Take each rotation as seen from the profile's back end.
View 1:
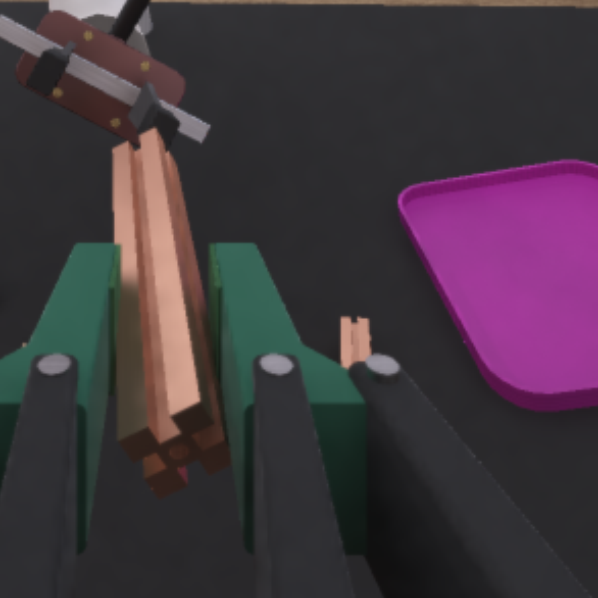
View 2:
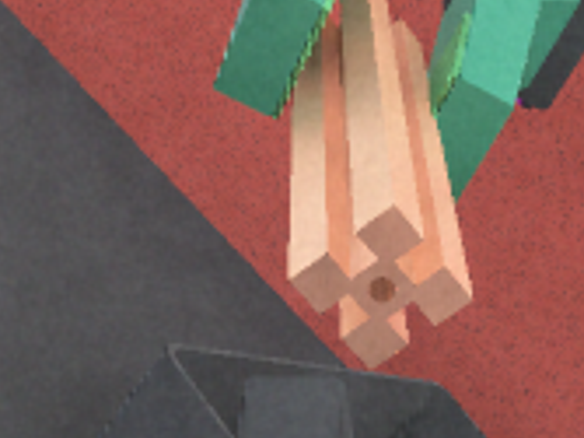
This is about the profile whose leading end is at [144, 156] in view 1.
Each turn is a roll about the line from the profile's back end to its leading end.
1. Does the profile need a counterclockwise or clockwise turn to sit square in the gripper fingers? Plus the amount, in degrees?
clockwise, 27°
